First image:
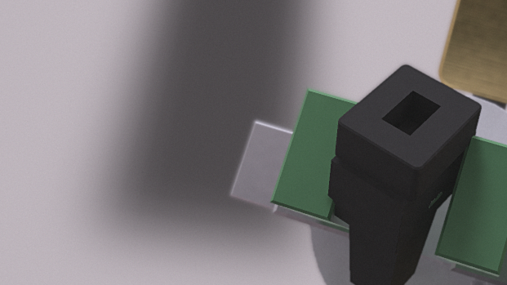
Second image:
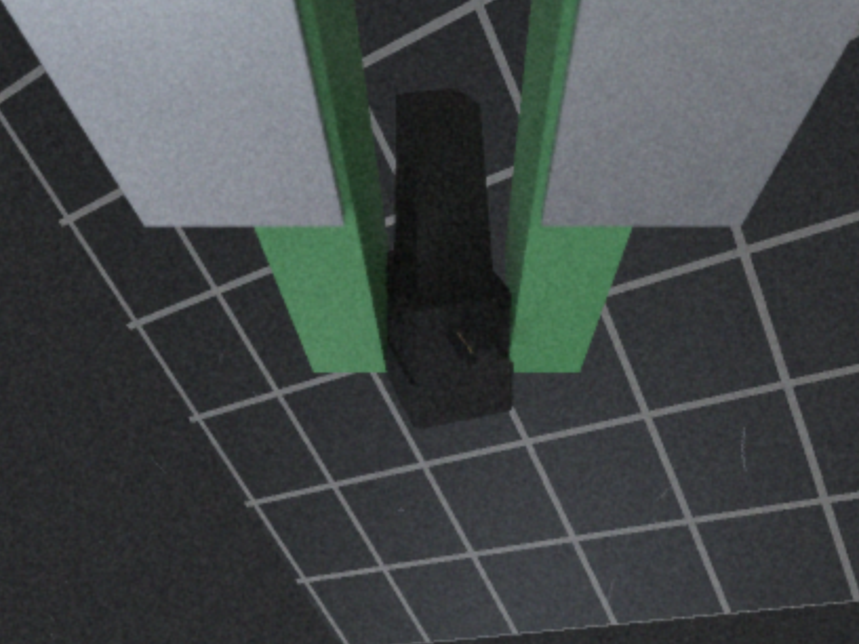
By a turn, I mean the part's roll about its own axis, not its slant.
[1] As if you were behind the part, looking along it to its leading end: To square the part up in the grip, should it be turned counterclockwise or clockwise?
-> Clockwise

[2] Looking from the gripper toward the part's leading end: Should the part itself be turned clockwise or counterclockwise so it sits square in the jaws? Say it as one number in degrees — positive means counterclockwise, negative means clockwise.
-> -17.9

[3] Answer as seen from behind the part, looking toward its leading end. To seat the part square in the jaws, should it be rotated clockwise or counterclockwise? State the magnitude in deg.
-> Clockwise, 17.9 degrees
